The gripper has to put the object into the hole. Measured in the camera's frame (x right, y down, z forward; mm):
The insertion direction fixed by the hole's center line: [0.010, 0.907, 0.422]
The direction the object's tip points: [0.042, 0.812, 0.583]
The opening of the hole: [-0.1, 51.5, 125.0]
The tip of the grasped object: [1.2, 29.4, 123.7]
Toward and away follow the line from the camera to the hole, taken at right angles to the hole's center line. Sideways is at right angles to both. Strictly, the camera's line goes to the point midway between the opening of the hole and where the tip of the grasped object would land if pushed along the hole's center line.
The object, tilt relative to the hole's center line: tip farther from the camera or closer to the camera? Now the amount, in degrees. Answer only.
farther, 11°
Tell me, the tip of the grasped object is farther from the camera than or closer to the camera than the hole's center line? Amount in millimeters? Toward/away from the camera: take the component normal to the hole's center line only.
farther, 8.2 mm
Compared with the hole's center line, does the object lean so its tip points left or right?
right
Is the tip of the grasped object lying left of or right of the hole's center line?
right
